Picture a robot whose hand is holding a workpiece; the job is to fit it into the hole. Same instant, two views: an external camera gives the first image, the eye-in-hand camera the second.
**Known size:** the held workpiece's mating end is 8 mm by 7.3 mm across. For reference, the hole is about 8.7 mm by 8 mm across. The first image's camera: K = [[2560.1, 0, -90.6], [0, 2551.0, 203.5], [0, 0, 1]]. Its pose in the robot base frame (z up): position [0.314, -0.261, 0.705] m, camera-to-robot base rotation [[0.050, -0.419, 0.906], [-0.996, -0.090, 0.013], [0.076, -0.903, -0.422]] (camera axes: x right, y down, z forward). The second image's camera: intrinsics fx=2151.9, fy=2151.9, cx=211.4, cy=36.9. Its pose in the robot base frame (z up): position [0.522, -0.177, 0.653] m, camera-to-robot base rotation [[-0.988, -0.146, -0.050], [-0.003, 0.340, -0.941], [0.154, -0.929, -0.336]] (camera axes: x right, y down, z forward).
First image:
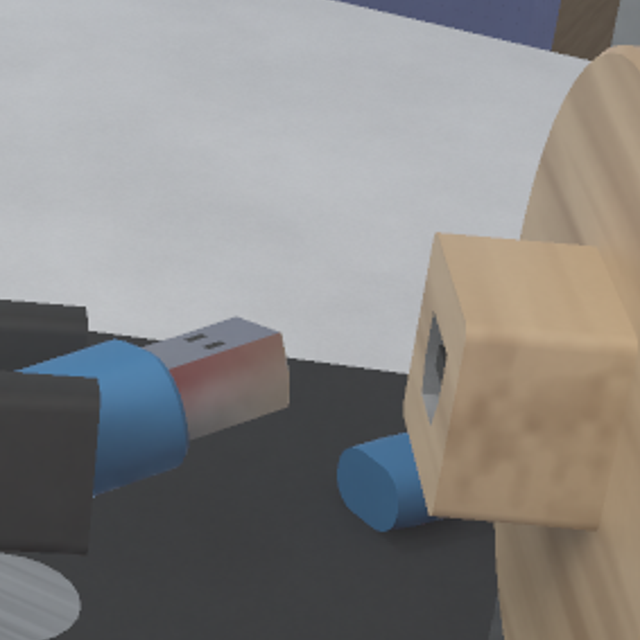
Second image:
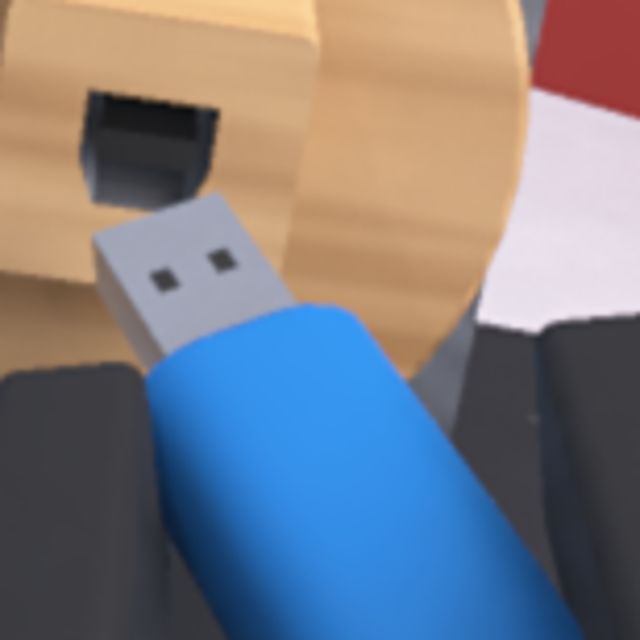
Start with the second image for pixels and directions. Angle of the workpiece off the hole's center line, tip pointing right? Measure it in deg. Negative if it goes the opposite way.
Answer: -25.5
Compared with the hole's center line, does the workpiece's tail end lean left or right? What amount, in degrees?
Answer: 25.5° right
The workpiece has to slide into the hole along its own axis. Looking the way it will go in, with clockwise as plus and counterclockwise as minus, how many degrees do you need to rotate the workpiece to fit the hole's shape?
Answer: +15.1°
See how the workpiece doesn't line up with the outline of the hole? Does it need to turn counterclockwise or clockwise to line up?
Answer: clockwise
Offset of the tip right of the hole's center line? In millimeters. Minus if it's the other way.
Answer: 1.2
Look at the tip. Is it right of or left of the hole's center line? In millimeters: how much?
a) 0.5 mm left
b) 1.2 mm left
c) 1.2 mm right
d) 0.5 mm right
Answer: c
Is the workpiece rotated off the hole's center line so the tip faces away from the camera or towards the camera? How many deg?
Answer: 13.7° towards
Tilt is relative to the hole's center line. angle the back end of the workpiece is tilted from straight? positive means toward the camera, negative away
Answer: -13.7°
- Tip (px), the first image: (267, 361)
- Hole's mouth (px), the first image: (433, 371)
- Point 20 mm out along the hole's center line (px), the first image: (211, 351)
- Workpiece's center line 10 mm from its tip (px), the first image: (170, 394)
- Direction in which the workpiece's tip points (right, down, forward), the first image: [0.91, -0.27, 0.32]
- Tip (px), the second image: (157, 256)
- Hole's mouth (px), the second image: (145, 155)
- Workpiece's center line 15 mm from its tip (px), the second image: (267, 426)
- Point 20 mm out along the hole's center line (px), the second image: (134, 293)
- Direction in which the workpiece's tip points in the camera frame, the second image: [-0.41, -0.53, 0.74]
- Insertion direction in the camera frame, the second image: [0.00, -0.34, 0.94]
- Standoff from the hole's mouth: 15.0 mm
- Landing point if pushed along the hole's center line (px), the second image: (163, 156)
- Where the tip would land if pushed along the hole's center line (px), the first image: (435, 376)
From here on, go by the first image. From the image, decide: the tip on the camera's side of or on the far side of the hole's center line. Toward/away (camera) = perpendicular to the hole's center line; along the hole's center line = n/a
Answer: Camera's side
